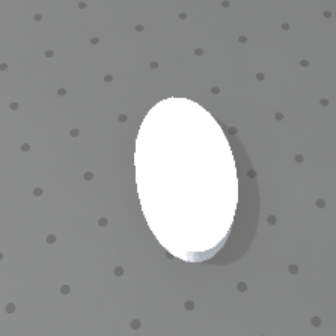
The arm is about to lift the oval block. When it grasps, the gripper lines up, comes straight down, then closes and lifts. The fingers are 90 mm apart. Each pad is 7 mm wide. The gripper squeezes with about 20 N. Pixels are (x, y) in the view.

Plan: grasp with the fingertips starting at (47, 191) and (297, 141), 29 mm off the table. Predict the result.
The fingers miss it, and close on air.
